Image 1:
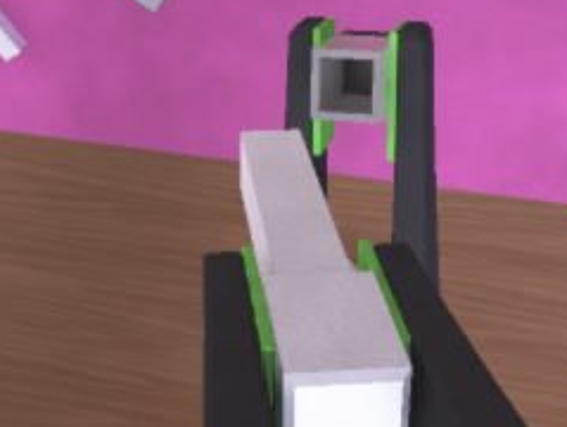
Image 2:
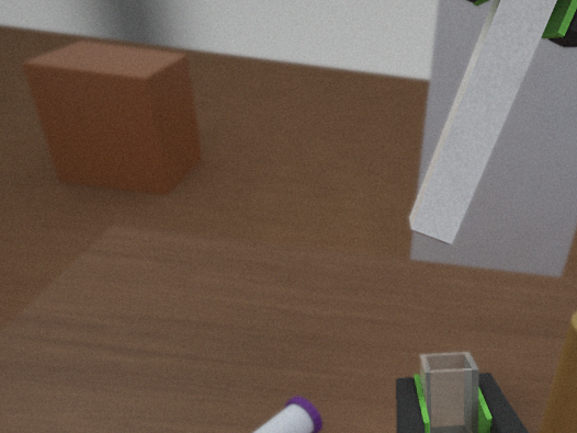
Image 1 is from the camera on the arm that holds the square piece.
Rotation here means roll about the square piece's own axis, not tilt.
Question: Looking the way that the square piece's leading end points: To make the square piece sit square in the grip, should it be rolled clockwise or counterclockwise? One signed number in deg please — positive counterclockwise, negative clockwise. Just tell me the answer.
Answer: 1
